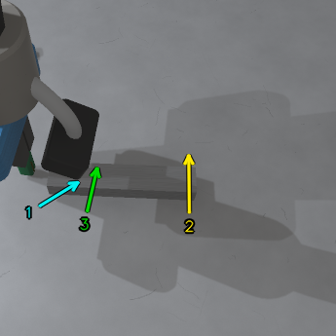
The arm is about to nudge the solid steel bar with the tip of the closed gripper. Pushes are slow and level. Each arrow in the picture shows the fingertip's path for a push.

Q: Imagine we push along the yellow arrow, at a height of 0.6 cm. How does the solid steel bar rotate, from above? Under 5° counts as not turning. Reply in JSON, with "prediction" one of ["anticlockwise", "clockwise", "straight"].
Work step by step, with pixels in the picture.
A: The push goes from (189, 212) to (188, 155).
In the picture, it goes mostly up.
The center of mass is at (121, 180).
The push's line passes right of the center of mass.
Pushing up, right of the center of mass, turns it counterclockwise.
Answer: {"prediction": "anticlockwise"}
